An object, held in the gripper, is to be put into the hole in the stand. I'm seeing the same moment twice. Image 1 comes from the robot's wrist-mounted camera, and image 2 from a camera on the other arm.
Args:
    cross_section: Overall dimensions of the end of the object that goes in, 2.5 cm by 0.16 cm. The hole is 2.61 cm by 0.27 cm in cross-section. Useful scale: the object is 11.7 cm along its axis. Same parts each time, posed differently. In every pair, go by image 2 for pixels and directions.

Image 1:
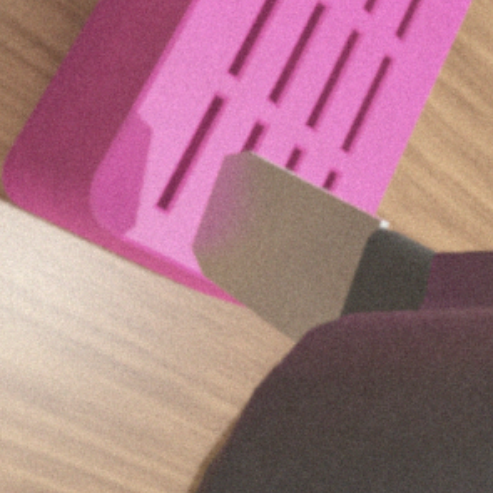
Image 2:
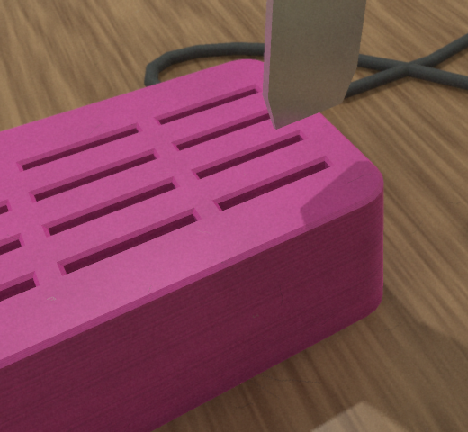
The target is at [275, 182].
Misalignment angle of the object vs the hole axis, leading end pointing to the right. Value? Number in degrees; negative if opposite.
-10
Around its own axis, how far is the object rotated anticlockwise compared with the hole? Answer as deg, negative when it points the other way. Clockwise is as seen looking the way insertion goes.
15
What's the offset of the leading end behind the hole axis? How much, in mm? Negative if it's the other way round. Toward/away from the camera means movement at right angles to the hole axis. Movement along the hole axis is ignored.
4
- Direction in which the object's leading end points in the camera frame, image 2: [-0.16, 0.78, 0.61]
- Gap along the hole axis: 14 mm

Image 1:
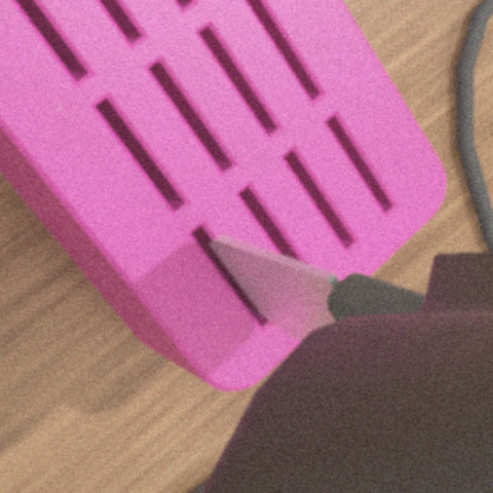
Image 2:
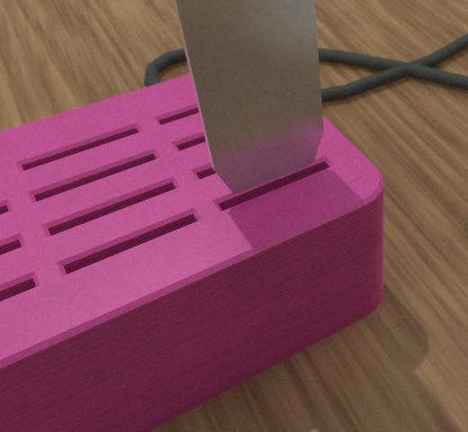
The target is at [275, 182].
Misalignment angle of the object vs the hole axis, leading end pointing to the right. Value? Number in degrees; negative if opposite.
0
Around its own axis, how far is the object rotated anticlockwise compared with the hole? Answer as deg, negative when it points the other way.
0
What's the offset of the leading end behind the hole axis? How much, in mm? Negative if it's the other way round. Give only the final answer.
0
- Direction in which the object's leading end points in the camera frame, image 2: [-0.01, 0.72, 0.69]
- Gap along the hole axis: 1 mm

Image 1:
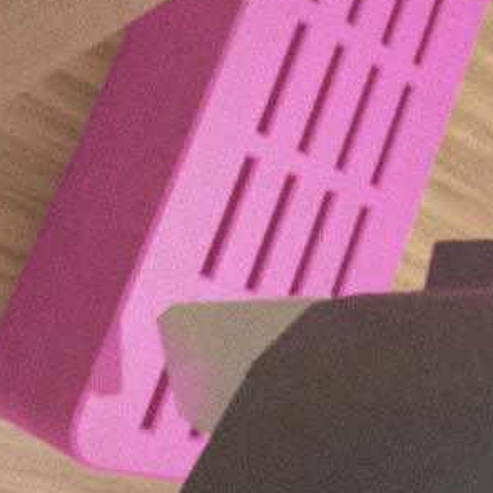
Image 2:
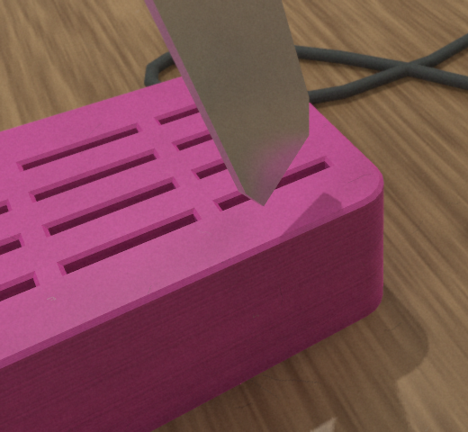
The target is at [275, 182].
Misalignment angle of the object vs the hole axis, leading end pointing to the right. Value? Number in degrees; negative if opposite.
9
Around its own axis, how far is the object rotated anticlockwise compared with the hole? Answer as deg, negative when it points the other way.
32
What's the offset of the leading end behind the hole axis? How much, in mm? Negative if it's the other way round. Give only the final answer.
-8
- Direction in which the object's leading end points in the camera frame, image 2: [0.10, 0.56, 0.82]
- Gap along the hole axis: 10 mm
